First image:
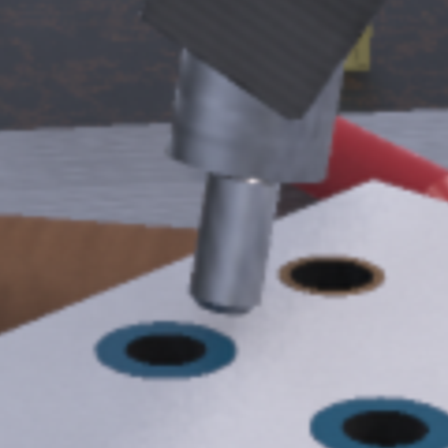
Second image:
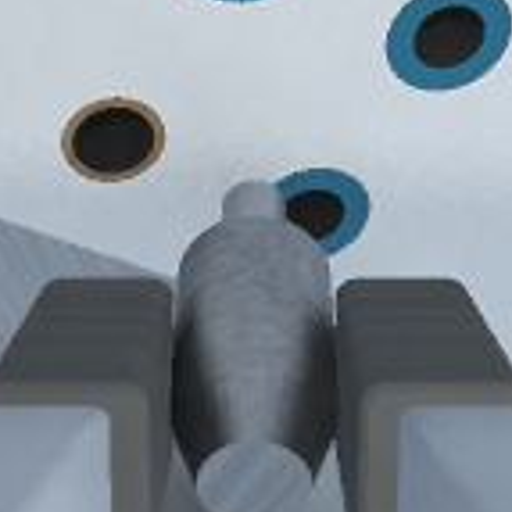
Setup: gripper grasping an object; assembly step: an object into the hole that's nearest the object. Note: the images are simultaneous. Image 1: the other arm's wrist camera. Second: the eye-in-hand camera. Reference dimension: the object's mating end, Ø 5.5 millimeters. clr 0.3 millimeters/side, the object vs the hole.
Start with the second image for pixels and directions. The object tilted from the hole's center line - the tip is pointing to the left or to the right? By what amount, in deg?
9° right

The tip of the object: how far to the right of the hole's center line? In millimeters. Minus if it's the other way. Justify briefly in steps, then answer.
Tip at [254, 202], hole at [310, 215]
Gap along the axis ≈ 1.4 mm
Pushed straight in, it lands at [251, 192]
Its miss has a component of 50.0 px to the left
Scale that way ≈ 11.7 px/mm
Offset = 50.0 / 11.7 = 4.3 mm
Final answer: -4.3

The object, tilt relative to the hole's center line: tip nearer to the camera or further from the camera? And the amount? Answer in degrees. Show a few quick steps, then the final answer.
If it were straight, the object would be seen about 41° from end-on
It's seen about 33° from end-on
Its back end leans 41 - 33 = 8° nearer to the camera, so its tip points further from the camera
Final answer: 8° further

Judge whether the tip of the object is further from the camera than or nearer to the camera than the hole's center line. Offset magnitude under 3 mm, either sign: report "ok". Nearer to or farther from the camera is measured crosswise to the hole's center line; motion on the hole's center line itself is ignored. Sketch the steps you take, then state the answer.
The second image: tip at [254, 202], hole at [310, 215]
The first image: tip at [222, 308], hole at [165, 350]
Let g be the gap along the axis, d the offset away from the second image's camera, and s the offset to the right in the second image
s ≈ -4.3 mm
In the second image it looks -2.5 mm out along the axis: 0.67 g + 0.74 d + 0.02 s = -2.5
In the first image it looks 3.1 mm out along the axis: 0.92 g - 0.04 d - 0.39 s = 3.1
Solving: g = 1.4 mm, d = -4.5 mm
Final answer: nearer
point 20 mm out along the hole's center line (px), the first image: [169, 90]
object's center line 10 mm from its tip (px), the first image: [243, 177]
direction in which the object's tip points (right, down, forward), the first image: [-0.16, 0.99, 0.05]
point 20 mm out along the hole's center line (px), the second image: [364, 379]
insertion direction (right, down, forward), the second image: [-0.19, -0.69, 0.70]
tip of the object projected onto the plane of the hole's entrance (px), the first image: [222, 325]
